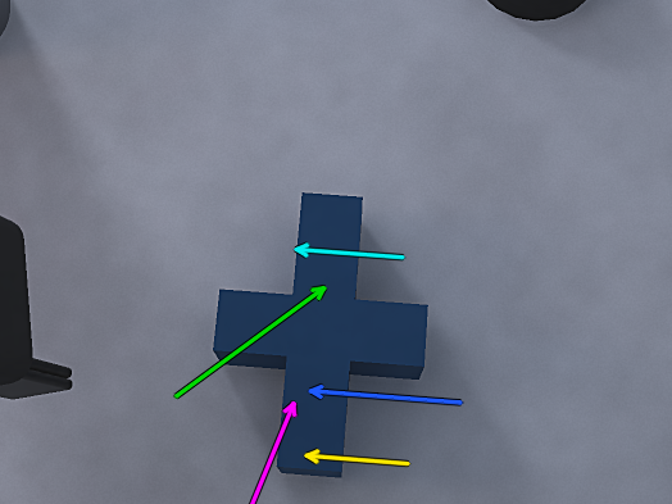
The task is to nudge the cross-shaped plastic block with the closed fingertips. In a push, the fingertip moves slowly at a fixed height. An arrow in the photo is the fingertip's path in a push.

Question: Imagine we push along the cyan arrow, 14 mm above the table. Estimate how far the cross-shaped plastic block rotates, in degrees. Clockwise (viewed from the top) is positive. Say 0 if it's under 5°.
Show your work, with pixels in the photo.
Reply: The push goes from (402, 257) to (296, 249).
In the photo, it goes mostly left.
The center of mass is at (321, 335).
The push's line passes above the center of mass.
Pushing left, above the center of mass, turns it counterclockwise.
Answer: -40
